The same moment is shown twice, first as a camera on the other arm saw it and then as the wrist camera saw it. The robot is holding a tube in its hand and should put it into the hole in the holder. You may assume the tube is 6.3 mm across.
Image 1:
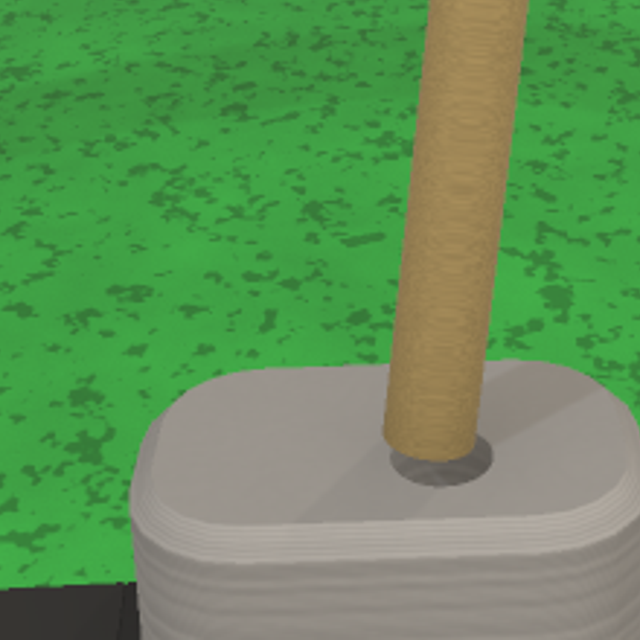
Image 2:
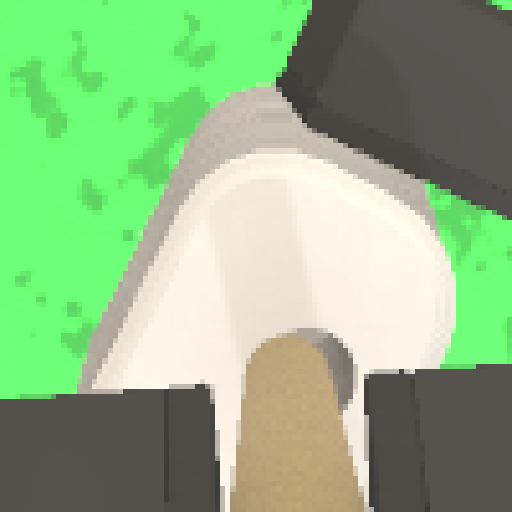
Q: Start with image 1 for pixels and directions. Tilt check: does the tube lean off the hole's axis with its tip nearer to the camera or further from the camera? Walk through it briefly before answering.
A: If it were straight, the tube would be seen about 57° from end-on
It's seen about 62° from end-on
Its tail end leans 62 - 57 = 5° further from the camera, so its tip points nearer to the camera
So: nearer
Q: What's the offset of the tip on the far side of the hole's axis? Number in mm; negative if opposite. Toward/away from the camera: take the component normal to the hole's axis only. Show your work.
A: Image 1: tip at [428, 436], hole at [441, 455]
Image 2: tip at [287, 381], hole at [308, 377]
Let g be the gap along the axis, d the offset away from image 1's camera, and s the offset to the right in image 1
s ≈ -0.8 mm
In image 1 it looks 1.3 mm out along the axis: 0.84 g + 0.55 d = 1.3
In image 2 it looks -1.6 mm across the axis (right is positive): -0.85 d + 0.52 s = -1.6
Solving: g = 0.6 mm, d = 1.4 mm
So: 1.4
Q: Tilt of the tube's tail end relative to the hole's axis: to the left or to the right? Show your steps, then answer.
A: Tip at [428, 436]
20 mm back along its center line: [460, 157]
If it were straight, that would be at [418, 164]
The difference has a component of 42.7 px to the right
At about 15.36 px/mm, that's 42.7 / 15.36 = 2.8 mm
Its tail end leans asin(2.8 / 20) = 8° that way, so its tip points to the left
So: right
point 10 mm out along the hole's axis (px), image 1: [437, 322]
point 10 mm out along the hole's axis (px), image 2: [311, 412]
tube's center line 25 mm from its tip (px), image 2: [289, 412]
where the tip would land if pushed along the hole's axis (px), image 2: [287, 378]
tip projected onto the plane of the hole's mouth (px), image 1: [429, 445]
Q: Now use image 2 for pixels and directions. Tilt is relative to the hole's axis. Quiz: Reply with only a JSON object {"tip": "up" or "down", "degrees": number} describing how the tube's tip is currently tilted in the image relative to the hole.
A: {"tip": "down", "degrees": 9}
